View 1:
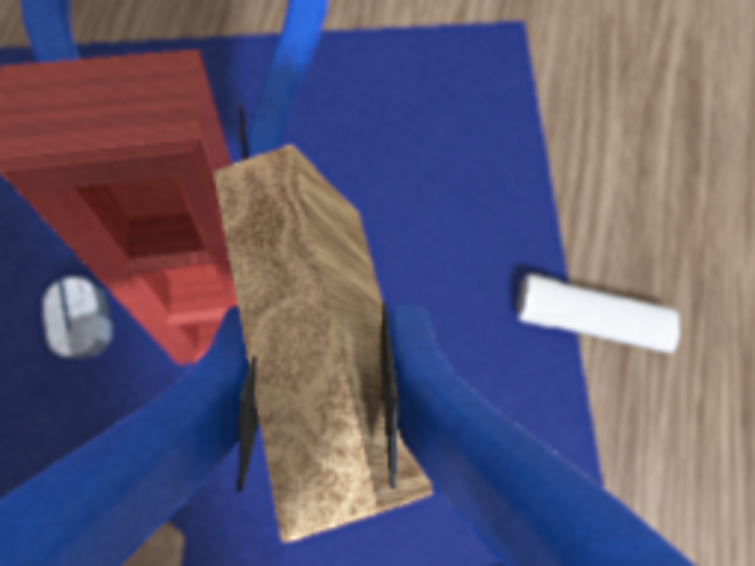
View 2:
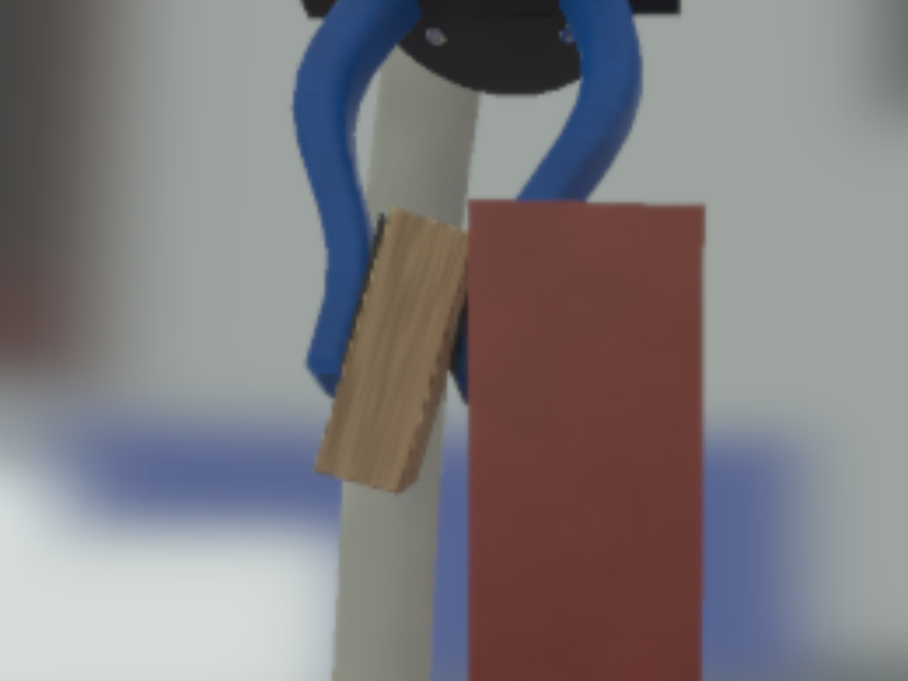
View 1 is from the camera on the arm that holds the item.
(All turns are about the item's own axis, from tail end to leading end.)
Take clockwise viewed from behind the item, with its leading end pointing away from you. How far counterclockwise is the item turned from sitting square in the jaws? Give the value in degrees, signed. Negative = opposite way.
+16
